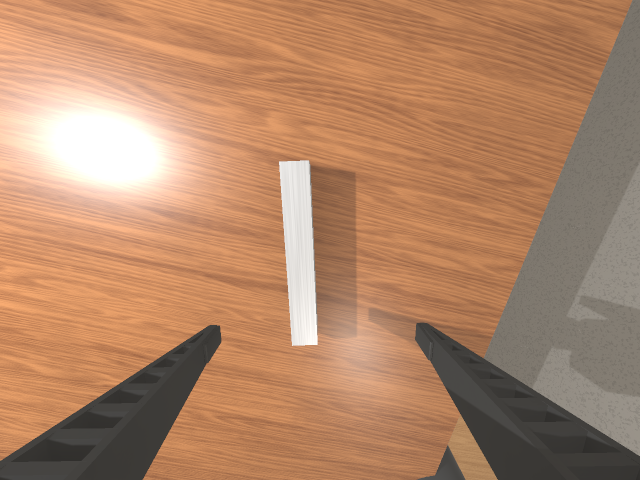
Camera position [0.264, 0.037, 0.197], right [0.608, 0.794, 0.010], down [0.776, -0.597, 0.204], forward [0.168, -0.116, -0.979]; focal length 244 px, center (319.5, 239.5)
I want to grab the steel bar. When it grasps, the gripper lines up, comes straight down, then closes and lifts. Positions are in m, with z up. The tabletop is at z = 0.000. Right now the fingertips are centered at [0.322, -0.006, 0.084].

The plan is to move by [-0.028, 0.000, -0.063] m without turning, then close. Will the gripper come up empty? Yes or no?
No

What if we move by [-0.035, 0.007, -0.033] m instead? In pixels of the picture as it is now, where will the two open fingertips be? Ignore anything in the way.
[212, 255] and [373, 254]

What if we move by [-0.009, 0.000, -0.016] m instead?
[221, 306] and [396, 304]

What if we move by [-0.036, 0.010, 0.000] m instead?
[186, 267] and [392, 266]

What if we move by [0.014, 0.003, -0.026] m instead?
[256, 322] and [415, 320]

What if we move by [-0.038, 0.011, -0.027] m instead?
[209, 250] and [378, 249]

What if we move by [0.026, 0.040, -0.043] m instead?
[315, 291] and [461, 290]

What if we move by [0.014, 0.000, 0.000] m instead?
[239, 352] and [429, 350]
